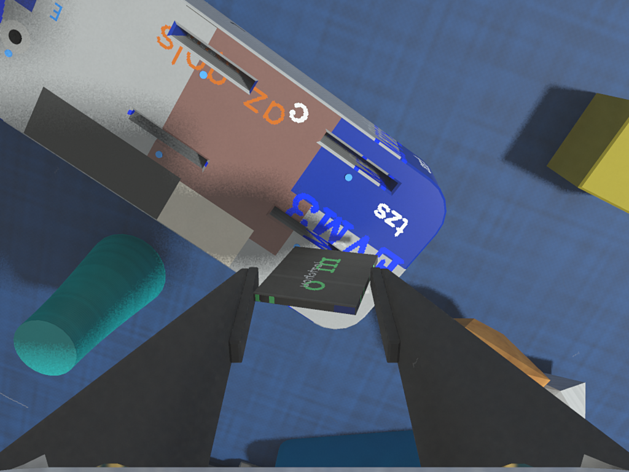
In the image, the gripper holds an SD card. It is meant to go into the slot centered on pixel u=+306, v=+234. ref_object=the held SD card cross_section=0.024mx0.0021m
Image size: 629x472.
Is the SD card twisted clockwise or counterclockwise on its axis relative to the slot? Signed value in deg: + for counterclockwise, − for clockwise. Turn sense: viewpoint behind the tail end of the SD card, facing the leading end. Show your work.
Across its leading end, its midline runs from (295, 249) to (377, 258)
Matched to the slot, that would run from (302, 227) to (369, 279)
So it's rolled about 34° counterclockwise
Final answer: +34
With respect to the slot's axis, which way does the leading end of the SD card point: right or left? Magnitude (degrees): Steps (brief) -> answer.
Leading end at (335, 253)
30 mm back along its center line: (305, 300)
If it were straight, that would be at (327, 306)
The difference has a component of 23.0 px left
At about 4.41 px/mm, that's 23.0 / 4.41 = 5.2 mm
Its tail end leans asin(5.2 / 30) = 10° that way, so its leading end points right
Final answer: Right, 10 deg
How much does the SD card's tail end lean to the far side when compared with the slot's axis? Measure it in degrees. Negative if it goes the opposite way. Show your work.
Leading end at (335, 253)
30 mm back along its center line: (305, 300)
If it were straight, that would be at (327, 306)
The difference has a component of 0.2 px to the near side
At about 3.86 px/mm, that's 0.2 / 3.86 = 0.1 mm
Its tail end leans asin(0.1 / 30) = 0° that way
Final answer: 0
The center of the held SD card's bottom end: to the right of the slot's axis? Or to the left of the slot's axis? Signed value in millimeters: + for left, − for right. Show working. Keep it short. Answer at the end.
Leading end at (335, 253), slot at (306, 234)
Gap along the axis ≈ 9.9 mm
Pushed straight in, it lands at (337, 240)
Its miss has a component of 32.1 px right
Scale that way ≈ 3.31 px/mm
Offset = 32.1 / 3.31 = 9.7 mm
Final answer: -9.7
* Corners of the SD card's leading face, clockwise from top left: (295, 245), (378, 254), (377, 261), (295, 252)
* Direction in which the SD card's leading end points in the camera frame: [0.27, -0.32, 0.91]
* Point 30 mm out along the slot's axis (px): (291, 278)
